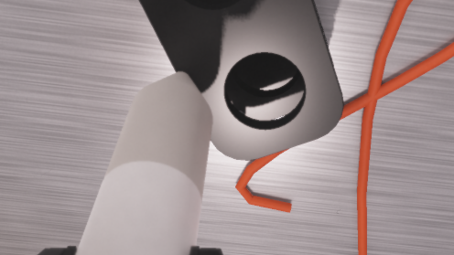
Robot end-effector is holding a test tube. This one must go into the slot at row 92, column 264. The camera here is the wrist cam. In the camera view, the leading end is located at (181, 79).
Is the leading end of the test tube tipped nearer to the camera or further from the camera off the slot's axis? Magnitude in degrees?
nearer, 8 deg
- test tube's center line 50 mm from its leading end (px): (151, 201)
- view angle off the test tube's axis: 31 deg
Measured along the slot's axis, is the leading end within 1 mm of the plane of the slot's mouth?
yes
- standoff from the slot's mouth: 1 mm
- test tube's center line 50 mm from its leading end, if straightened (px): (143, 173)
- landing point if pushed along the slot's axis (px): (181, 79)
